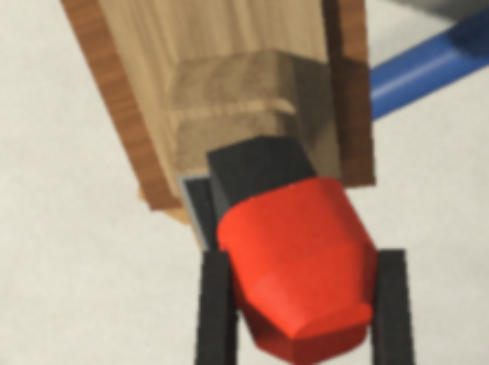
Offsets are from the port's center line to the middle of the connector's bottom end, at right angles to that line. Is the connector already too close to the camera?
Yes

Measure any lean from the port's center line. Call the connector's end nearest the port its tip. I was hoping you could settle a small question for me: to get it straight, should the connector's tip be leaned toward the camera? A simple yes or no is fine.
No

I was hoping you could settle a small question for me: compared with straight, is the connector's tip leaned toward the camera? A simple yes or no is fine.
Yes

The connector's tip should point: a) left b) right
b

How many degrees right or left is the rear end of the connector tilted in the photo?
20° right.

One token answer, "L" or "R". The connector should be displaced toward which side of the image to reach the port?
L

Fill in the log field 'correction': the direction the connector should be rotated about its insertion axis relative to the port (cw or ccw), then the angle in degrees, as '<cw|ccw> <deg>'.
ccw 5

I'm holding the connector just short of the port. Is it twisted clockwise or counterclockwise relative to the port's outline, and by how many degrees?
Clockwise, 5 degrees.
